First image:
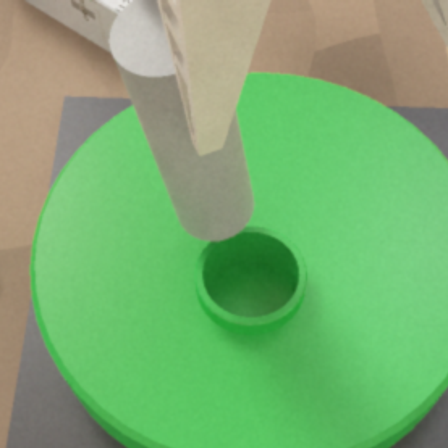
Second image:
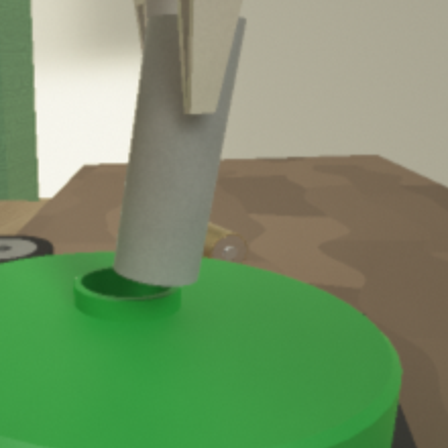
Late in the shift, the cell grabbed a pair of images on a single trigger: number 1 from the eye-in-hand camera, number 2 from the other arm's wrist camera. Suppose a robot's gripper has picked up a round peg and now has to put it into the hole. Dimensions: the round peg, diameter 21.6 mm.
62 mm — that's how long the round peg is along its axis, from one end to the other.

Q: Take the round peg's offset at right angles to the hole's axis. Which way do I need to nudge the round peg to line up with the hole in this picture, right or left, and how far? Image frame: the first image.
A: Right, 9.4 mm
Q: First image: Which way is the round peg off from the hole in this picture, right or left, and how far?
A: Left, 9.4 mm
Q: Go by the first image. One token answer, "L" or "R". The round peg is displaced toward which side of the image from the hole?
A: L
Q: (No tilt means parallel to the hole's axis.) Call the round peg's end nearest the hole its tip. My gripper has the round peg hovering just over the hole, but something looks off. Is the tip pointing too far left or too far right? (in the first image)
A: Too far right.
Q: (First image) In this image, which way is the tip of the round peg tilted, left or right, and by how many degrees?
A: Right, 7.4 degrees
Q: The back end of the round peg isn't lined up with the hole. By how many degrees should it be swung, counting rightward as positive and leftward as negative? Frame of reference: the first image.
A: +7.4°
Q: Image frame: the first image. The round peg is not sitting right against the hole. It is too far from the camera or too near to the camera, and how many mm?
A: Too far from the camera, by 16.2 mm.
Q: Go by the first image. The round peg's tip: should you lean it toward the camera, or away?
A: toward
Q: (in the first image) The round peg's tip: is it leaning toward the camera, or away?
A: away
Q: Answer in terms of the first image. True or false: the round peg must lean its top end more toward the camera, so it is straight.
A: False
